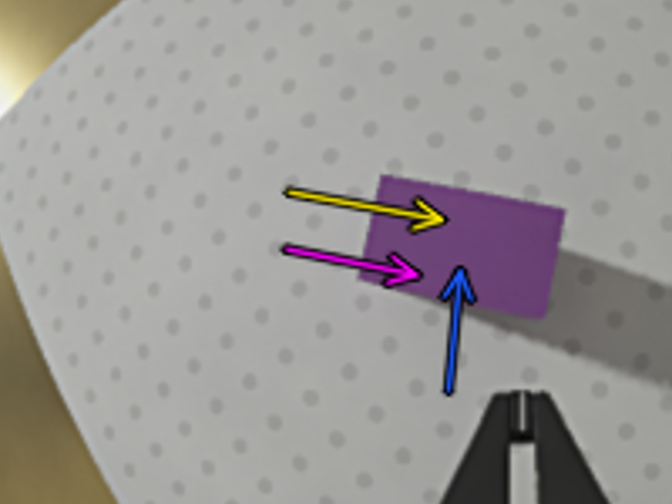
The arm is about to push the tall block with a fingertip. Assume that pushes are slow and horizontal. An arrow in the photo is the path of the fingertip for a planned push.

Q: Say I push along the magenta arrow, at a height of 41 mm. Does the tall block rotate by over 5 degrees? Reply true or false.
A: true
